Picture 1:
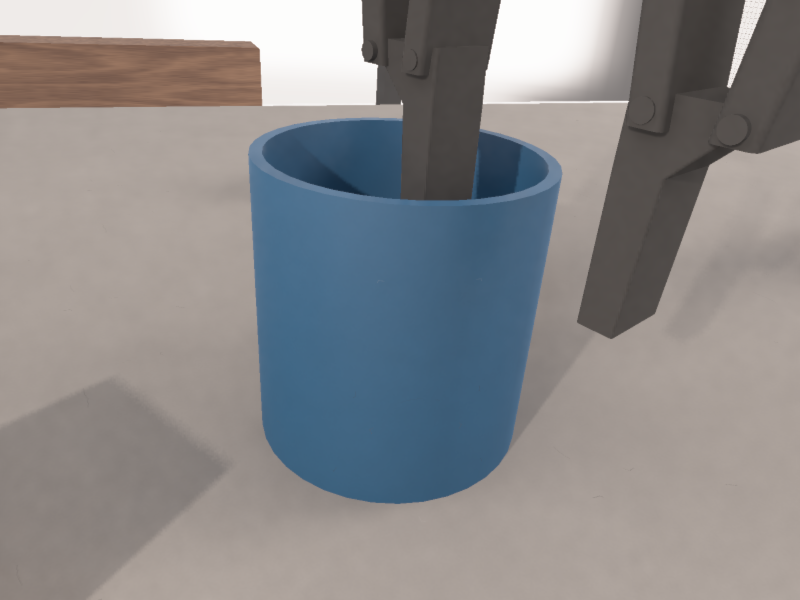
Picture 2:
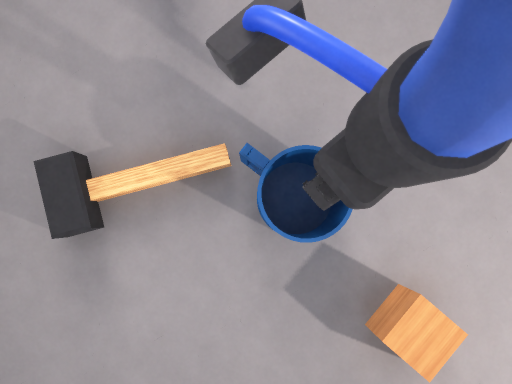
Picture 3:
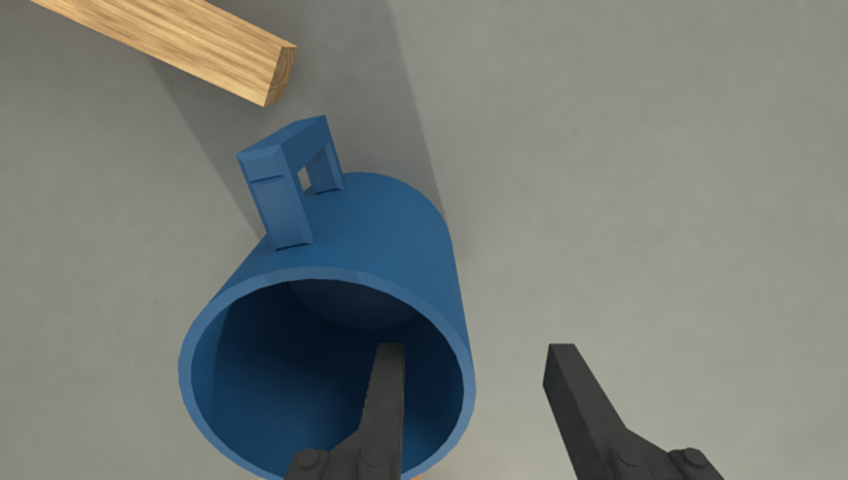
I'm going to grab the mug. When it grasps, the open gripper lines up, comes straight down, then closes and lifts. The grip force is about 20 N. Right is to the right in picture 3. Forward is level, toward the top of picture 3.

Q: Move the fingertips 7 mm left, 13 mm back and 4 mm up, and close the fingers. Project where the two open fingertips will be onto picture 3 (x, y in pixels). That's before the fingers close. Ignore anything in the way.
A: (383, 405) and (522, 405)

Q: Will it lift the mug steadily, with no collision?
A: Yes
